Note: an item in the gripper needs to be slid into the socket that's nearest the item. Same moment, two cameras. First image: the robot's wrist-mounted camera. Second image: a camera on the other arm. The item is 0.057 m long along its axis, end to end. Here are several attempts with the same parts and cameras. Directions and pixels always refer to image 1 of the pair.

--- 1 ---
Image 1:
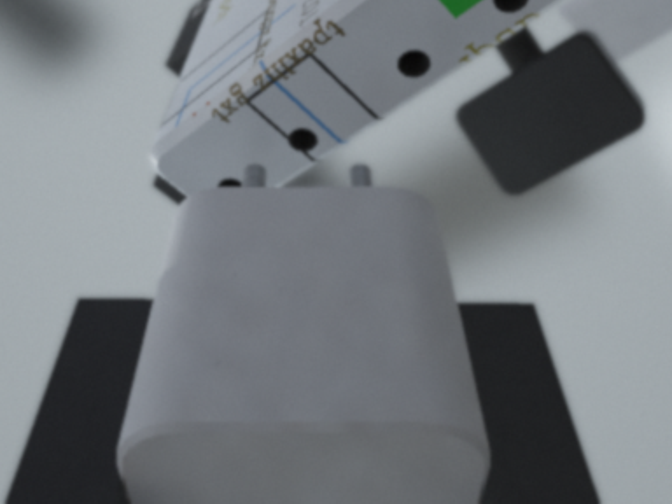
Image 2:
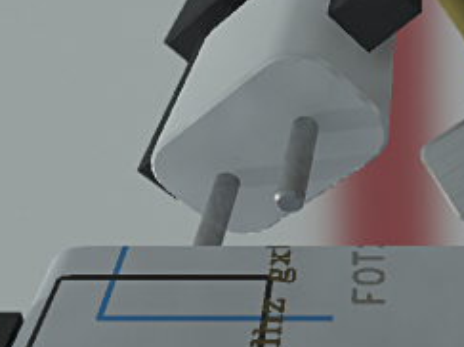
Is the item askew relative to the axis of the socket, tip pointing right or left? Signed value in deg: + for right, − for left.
-4

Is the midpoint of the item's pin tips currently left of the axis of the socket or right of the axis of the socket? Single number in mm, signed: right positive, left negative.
7.7

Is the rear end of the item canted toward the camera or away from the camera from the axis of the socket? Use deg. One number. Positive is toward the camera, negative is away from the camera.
2
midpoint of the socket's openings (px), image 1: (266, 165)
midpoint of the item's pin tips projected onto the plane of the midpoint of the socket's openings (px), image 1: (308, 158)
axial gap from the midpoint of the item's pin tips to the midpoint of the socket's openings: 3.6 mm

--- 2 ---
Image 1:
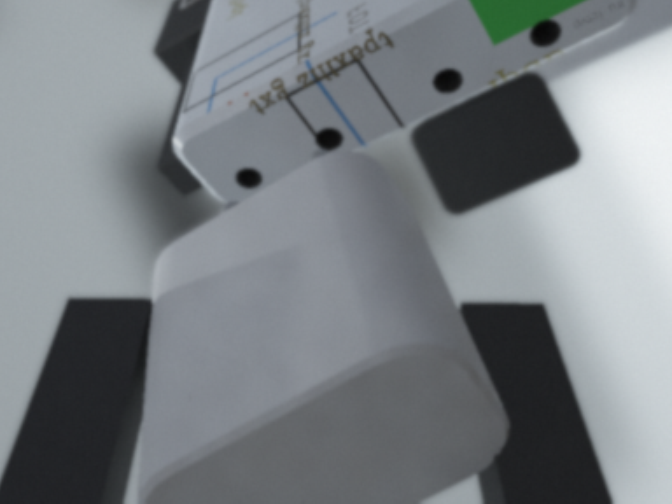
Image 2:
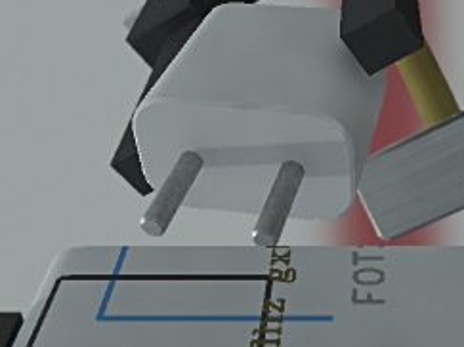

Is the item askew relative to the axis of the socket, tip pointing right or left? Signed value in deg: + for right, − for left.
-8

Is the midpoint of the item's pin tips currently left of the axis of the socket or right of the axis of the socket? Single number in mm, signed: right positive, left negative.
-2.1

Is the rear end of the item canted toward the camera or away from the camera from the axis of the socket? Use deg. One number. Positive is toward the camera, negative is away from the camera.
6
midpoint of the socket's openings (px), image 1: (288, 159)
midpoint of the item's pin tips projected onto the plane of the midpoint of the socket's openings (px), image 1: (278, 147)
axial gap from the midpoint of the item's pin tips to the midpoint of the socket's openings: 10.8 mm

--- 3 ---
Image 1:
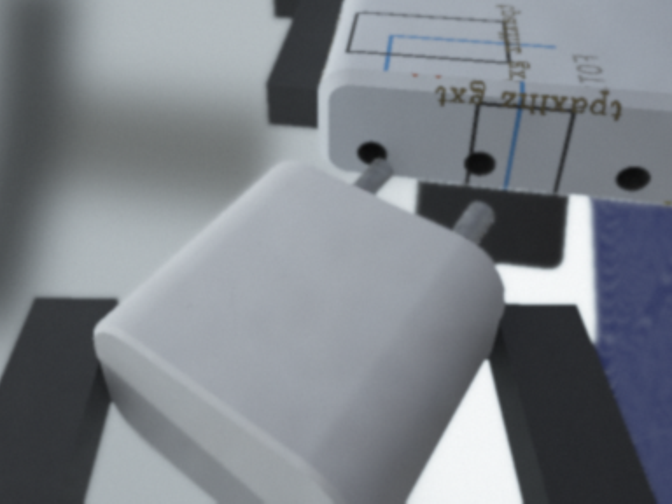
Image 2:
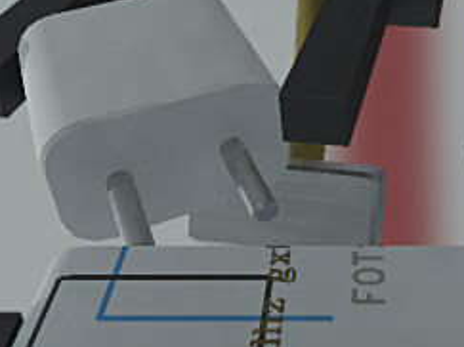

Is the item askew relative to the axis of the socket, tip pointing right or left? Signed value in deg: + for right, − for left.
25

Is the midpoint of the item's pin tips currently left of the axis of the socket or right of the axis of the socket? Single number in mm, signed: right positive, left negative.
1.4

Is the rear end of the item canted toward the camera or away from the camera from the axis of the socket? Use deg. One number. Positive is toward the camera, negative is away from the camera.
0
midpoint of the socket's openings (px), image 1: (425, 158)
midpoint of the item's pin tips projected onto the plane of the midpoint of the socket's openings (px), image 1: (432, 170)
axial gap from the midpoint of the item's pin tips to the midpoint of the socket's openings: 5.0 mm

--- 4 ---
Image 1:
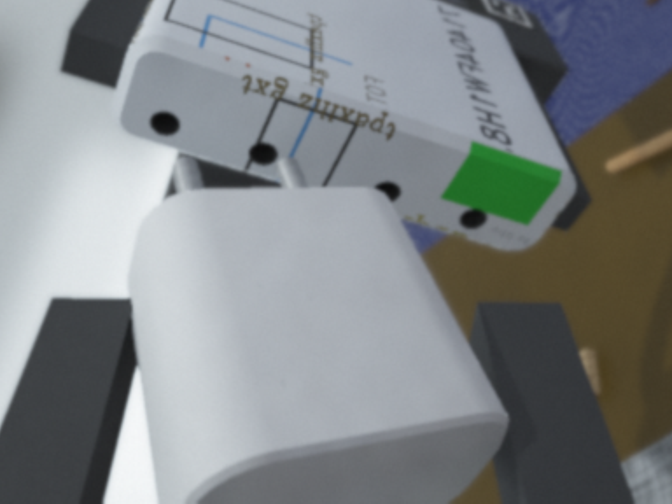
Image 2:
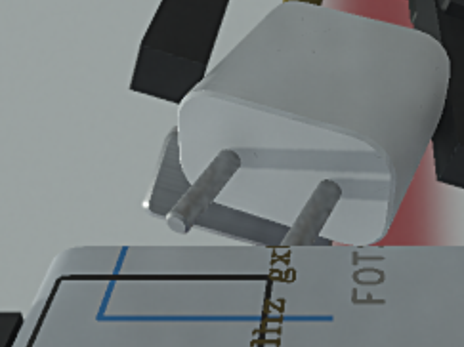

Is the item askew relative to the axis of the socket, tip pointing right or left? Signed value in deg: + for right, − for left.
-19

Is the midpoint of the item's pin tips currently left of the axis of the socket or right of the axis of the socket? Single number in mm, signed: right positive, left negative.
4.6

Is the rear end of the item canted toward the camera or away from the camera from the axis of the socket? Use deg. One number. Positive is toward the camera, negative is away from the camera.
-3
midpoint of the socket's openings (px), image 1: (214, 139)
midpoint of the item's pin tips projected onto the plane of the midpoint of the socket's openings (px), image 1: (239, 140)
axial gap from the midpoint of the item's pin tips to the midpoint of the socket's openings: 6.9 mm
